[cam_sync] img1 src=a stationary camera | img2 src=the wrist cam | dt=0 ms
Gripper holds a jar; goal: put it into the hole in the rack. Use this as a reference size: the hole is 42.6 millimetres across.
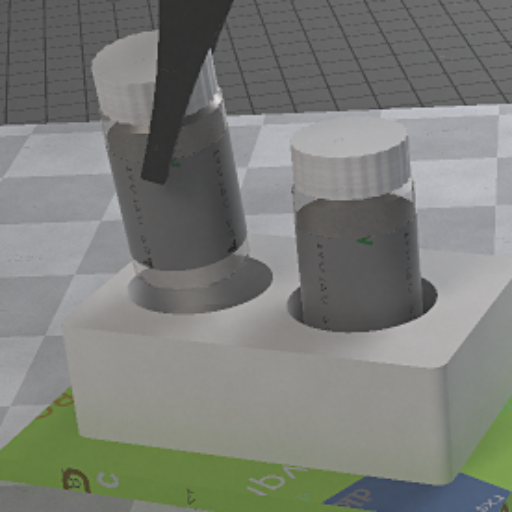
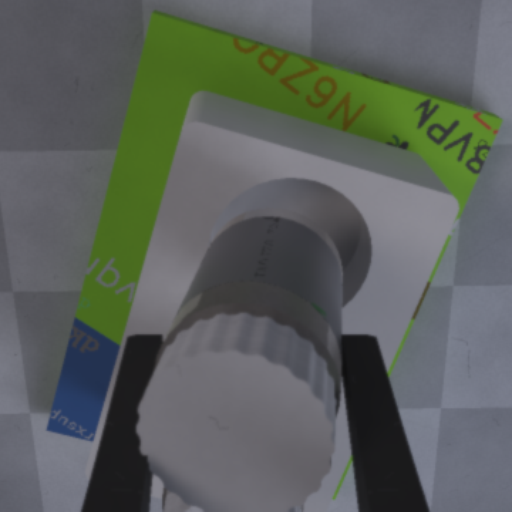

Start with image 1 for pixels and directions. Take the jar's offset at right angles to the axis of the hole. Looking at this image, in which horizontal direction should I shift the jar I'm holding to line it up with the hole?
To the right.
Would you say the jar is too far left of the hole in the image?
Yes
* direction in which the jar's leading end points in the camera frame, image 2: [0.15, -0.30, 0.94]
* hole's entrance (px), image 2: (289, 255)
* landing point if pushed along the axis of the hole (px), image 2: (272, 254)
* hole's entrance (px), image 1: (200, 282)
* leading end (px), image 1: (193, 262)
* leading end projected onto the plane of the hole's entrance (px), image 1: (196, 289)
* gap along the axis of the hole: 8 mm
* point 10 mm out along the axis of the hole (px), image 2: (292, 272)
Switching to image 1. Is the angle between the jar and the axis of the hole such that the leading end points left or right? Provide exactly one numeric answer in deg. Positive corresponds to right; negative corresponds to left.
3.9
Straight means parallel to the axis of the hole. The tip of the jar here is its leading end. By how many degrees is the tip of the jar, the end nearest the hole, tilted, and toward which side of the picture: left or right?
3.9° to the right
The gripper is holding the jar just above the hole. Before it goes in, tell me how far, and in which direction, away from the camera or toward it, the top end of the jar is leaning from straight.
7.8 degrees, toward the camera
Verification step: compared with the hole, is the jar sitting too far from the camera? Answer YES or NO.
NO
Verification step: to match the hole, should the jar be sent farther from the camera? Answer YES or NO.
YES
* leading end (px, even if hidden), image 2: (273, 269)
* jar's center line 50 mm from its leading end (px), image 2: (246, 385)
